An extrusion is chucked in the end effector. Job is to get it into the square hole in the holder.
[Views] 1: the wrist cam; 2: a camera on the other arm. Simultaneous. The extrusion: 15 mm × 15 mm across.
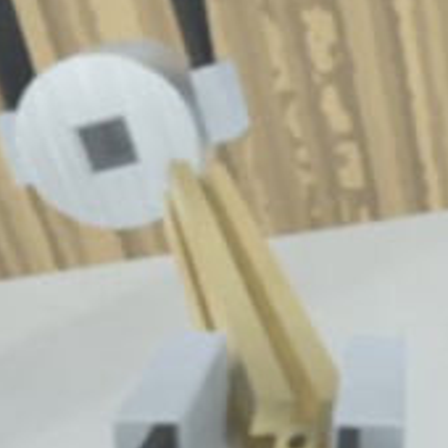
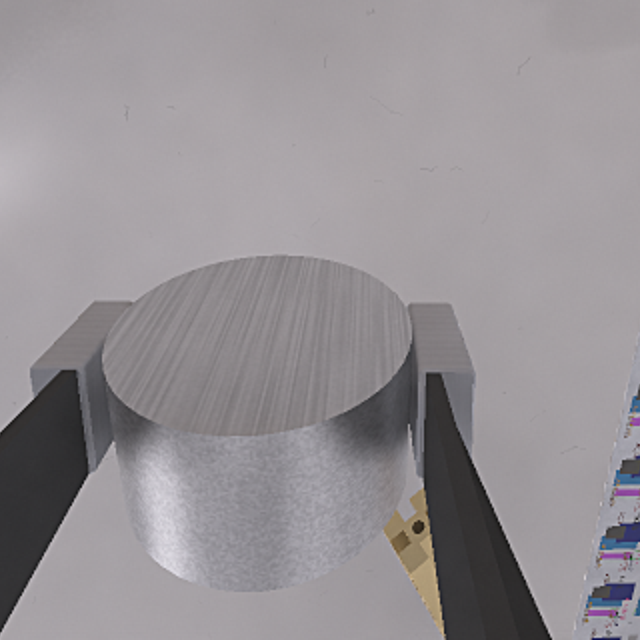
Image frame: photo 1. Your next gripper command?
Swing the extrusion's rear end 22° left, pivoting on its tip. Turn it 28° counterclockwise, as seen from its rear end. Shift the extrusion 35 mm left and 1 mm up in the image. Then push it straight in.

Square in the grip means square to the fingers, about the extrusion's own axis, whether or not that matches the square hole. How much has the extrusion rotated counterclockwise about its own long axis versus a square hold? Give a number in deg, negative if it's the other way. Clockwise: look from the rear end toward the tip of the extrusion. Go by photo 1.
-14
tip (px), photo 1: [192, 186]
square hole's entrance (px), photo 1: [105, 148]
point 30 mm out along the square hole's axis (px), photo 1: [67, 180]
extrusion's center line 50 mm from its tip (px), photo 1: [224, 266]
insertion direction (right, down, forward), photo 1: [-0.01, -0.31, 0.95]
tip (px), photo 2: [418, 527]
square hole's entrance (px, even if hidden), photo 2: [267, 449]
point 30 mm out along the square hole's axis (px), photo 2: [273, 554]
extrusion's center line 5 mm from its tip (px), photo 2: [424, 539]
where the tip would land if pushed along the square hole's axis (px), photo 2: [422, 420]
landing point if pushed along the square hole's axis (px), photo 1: [217, 151]
